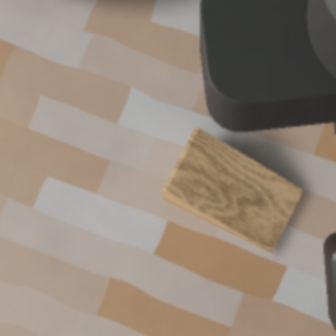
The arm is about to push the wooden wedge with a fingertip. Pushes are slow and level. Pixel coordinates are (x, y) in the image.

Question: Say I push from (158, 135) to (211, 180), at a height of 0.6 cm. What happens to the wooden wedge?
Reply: It slides along with almost no turn.
